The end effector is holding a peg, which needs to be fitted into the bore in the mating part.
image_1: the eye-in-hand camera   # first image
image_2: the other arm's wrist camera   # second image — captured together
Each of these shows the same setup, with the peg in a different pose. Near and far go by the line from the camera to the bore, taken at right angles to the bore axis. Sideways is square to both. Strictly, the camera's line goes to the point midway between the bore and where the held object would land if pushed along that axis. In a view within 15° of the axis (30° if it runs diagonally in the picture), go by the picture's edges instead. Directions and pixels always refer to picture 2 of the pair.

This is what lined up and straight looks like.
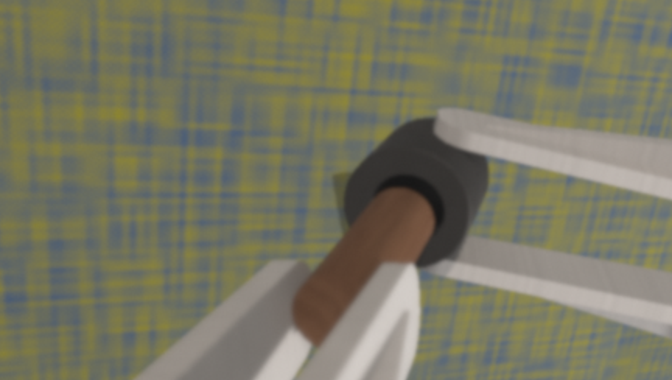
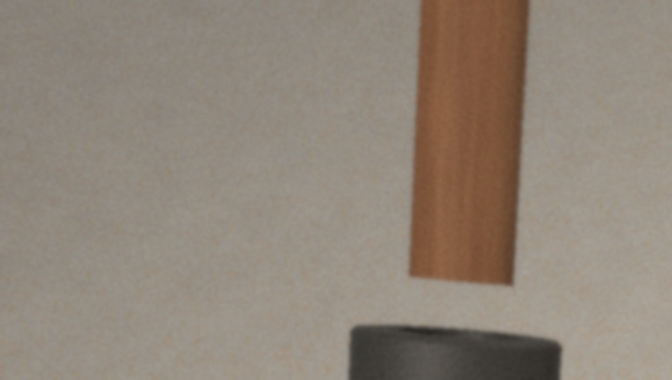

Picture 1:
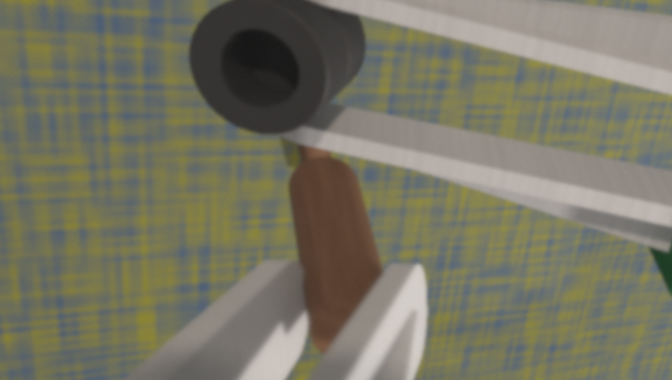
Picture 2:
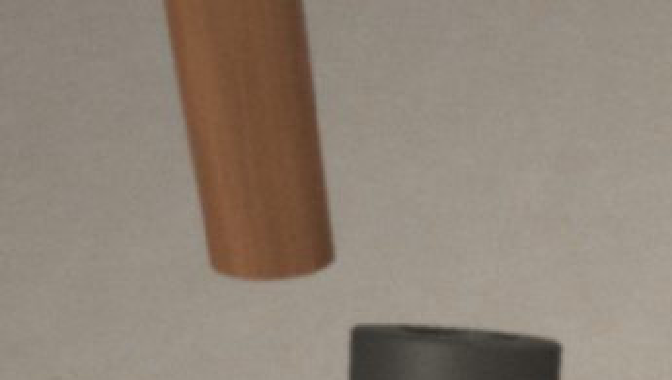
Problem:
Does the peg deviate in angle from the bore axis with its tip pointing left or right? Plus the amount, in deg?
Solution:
Right, 8 degrees
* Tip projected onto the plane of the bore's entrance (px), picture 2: (272, 326)
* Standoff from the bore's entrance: 5.8 mm

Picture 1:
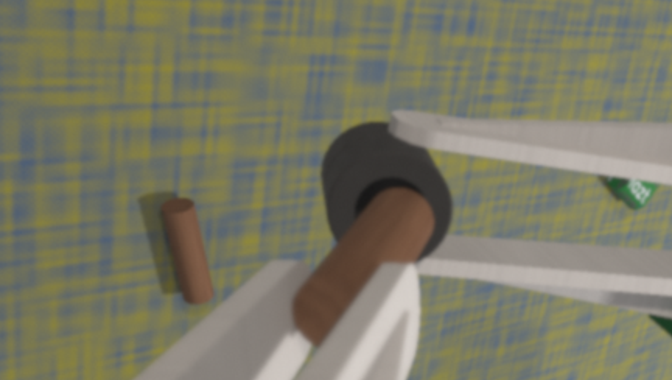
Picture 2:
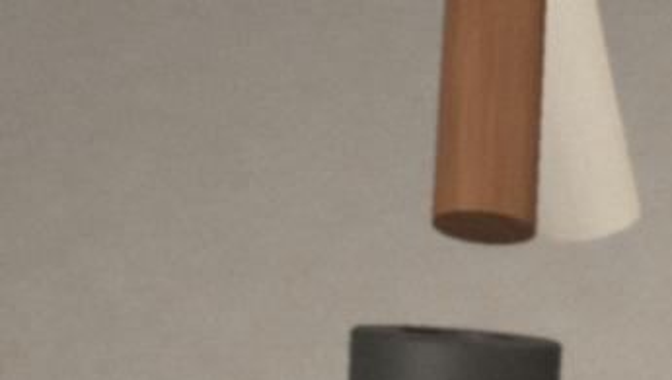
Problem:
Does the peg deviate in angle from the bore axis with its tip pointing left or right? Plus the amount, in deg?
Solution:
0 degrees
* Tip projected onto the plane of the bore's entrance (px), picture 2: (478, 335)
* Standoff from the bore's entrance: 10.4 mm
